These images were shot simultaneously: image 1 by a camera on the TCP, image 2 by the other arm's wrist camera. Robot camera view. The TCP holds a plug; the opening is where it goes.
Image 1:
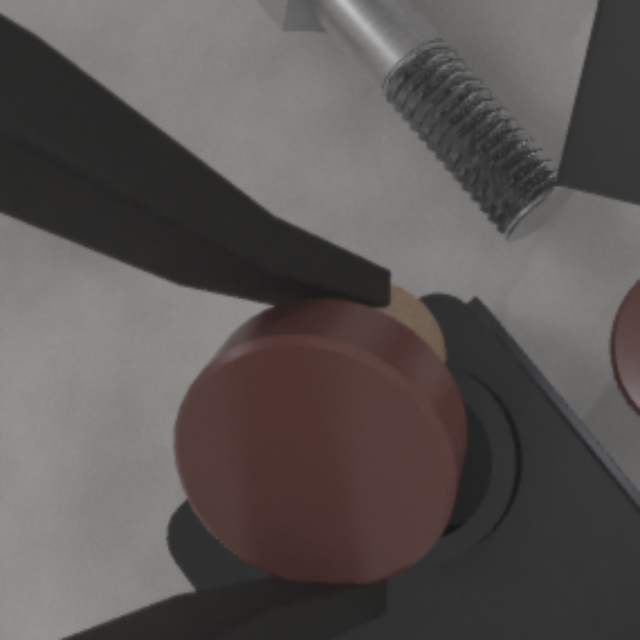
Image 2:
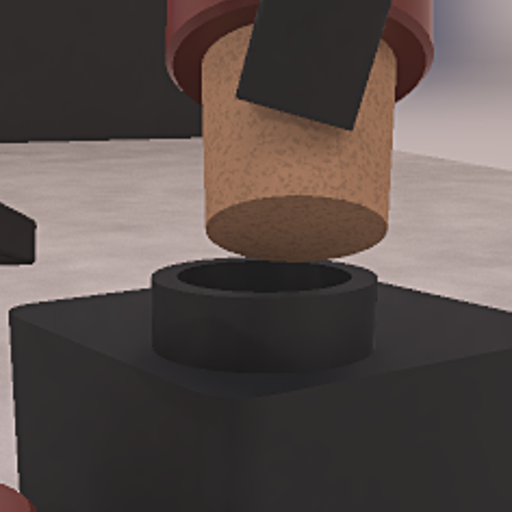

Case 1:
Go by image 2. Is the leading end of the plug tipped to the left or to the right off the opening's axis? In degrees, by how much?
0 degrees
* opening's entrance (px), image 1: [411, 462]
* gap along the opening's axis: 9.3 mm
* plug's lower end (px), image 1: [368, 351]
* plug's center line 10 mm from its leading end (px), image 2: [296, 162]
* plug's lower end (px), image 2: [295, 231]
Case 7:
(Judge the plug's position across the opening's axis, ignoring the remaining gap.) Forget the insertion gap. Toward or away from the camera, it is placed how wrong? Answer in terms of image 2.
Too much toward the camera
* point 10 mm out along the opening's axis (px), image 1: [398, 463]
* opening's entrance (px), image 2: [263, 275]
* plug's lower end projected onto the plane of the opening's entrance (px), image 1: [382, 356]
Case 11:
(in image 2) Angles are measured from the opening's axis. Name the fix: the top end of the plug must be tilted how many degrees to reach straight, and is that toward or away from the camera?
29 degrees toward the camera
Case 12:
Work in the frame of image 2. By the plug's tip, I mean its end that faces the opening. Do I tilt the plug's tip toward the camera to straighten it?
No.
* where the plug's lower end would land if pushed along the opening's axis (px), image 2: [294, 298]
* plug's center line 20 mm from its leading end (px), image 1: [339, 410]
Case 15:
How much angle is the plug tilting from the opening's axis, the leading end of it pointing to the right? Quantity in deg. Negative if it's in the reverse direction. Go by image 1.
-1
